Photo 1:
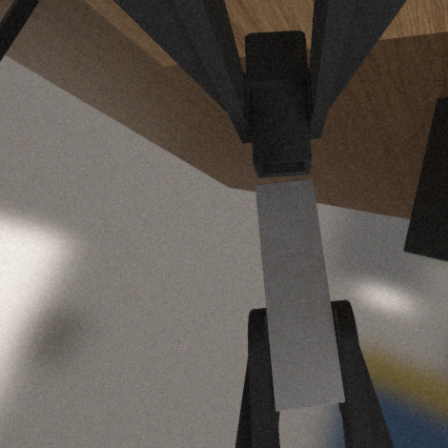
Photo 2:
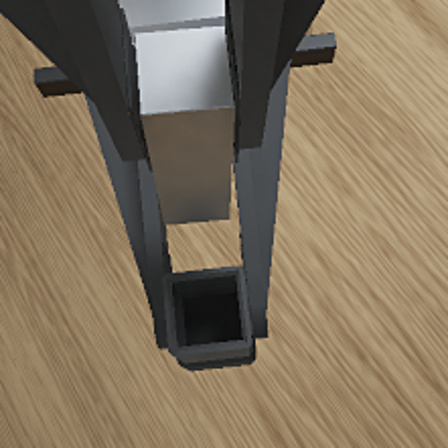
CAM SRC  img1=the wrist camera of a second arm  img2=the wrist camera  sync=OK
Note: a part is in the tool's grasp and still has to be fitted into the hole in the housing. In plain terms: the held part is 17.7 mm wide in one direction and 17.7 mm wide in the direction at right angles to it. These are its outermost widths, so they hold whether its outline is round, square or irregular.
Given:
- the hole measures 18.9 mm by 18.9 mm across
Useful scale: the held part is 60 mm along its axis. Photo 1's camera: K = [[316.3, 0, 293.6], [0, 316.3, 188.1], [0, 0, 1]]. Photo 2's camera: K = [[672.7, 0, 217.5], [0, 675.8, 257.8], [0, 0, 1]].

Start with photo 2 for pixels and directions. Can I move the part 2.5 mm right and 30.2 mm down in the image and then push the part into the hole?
Not yet. Swing the part's back end 3° left and 5° down in the image, pivoting on its tip. Then make that move, and guide it straight in.
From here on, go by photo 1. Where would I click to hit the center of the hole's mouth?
(283,169)
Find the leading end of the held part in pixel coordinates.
(284,189)
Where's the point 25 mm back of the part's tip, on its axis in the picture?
(294,266)
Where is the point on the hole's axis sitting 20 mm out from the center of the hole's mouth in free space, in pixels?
(286,215)
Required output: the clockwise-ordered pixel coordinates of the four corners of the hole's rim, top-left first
(259,164), (305,162), (304,173), (263,176)
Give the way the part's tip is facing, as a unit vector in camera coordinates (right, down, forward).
[-0.12, -0.95, 0.28]
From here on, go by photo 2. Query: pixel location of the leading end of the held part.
(194,192)
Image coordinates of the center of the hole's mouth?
(206,310)
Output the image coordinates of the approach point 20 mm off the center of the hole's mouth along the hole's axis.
(201,299)
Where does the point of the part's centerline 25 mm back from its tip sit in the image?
(190,151)
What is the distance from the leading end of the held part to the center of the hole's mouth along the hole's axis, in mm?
15.3
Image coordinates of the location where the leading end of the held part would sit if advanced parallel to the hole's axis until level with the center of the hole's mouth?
(198,208)
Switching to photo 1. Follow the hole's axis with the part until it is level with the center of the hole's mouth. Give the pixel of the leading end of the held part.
(282,145)
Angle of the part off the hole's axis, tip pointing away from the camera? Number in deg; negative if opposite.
5
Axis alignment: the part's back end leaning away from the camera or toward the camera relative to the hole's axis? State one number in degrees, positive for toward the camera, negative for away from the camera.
5
